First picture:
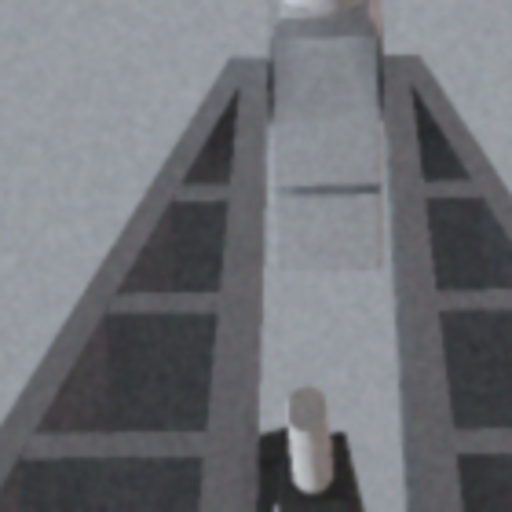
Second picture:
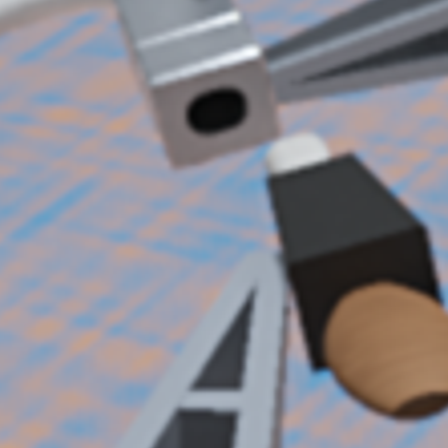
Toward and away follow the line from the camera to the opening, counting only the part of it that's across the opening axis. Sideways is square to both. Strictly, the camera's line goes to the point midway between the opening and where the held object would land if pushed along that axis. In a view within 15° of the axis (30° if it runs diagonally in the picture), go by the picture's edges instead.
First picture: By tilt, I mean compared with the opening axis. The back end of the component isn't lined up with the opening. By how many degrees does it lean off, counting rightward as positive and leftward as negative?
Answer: +3°
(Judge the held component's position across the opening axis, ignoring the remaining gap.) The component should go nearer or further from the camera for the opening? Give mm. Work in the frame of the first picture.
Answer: Further, 3 mm.
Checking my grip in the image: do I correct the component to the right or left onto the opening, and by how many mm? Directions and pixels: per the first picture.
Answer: Right, 2 mm
